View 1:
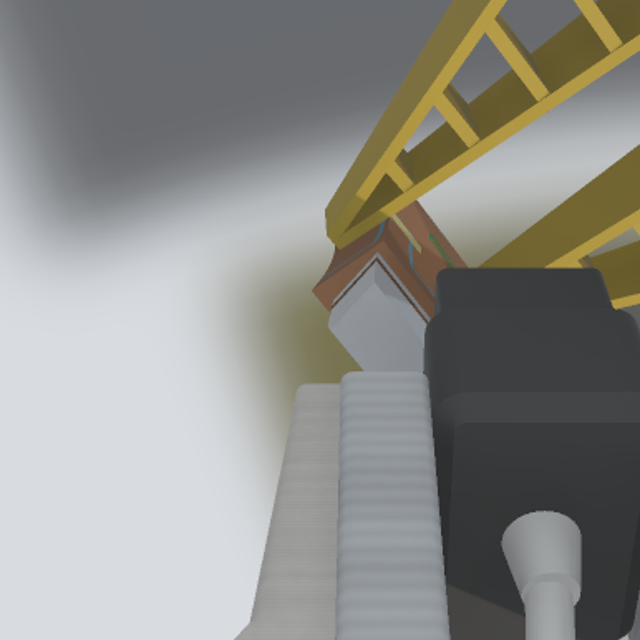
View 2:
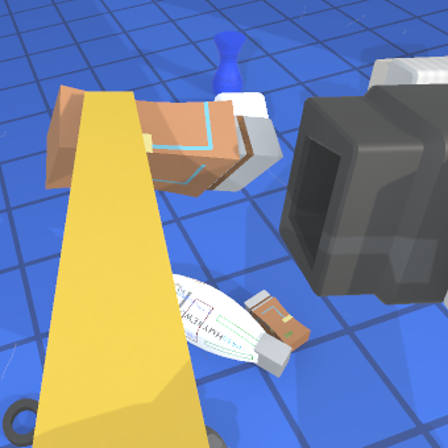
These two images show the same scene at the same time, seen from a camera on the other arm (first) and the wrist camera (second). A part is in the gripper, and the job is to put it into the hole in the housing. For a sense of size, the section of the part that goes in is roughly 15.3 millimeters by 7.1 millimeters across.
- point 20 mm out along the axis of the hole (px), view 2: (170, 200)
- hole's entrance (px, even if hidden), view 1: (510, 374)
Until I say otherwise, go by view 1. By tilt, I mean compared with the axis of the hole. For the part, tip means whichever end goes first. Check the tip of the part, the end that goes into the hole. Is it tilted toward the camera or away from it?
Toward the camera
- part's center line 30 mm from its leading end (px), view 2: (71, 141)
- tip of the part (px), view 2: (257, 155)
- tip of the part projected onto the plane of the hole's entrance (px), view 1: (392, 376)
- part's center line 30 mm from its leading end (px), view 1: (401, 250)
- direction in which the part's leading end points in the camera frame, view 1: [-0.07, 0.42, -0.90]
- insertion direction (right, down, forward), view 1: [0.00, 0.55, -0.84]
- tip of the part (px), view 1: (391, 354)
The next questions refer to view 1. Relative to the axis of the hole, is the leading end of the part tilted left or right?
left
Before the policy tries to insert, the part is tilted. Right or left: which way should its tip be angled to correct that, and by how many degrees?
Right, 2.6 degrees
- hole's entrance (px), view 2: (310, 196)
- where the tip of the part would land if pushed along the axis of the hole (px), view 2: (281, 154)
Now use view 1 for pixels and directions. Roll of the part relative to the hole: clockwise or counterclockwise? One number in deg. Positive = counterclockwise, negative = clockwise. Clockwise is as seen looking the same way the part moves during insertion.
-37.6
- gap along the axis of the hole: 3.9 mm
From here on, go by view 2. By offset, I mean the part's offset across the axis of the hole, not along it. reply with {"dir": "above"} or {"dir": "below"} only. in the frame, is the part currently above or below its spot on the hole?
{"dir": "above"}
